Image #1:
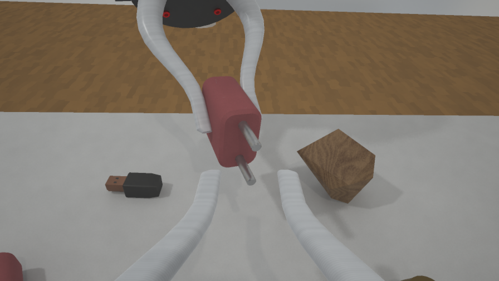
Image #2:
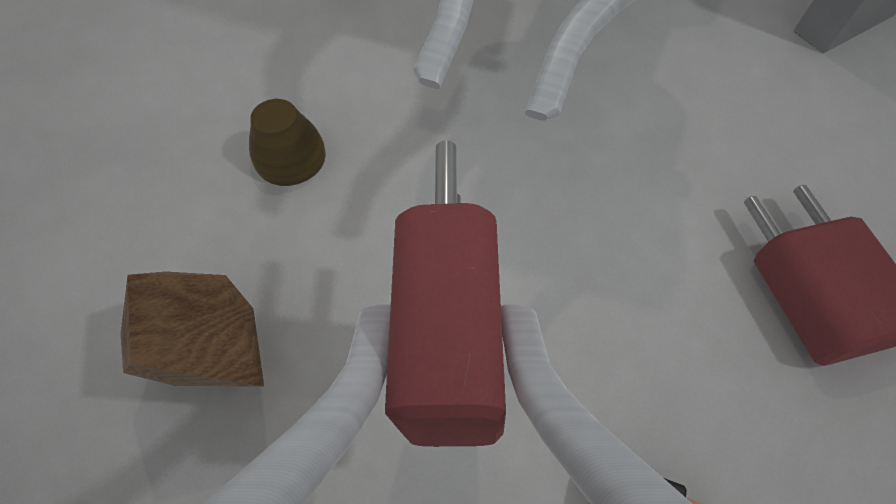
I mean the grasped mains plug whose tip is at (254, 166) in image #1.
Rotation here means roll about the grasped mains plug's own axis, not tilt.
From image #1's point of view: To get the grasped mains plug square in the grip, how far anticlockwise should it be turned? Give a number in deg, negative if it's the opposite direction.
4
